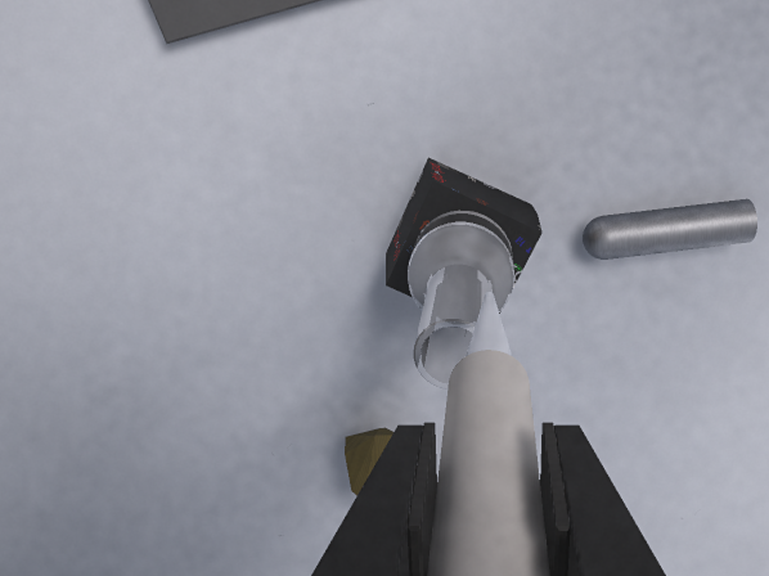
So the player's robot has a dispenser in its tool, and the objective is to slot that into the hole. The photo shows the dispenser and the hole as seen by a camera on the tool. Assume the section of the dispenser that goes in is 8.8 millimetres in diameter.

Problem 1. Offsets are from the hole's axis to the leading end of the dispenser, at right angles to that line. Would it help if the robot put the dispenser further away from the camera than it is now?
Yes
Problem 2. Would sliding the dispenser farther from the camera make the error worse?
No
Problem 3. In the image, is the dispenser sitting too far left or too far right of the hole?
Right
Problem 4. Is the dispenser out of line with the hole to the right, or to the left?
right
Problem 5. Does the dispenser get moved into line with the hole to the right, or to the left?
left
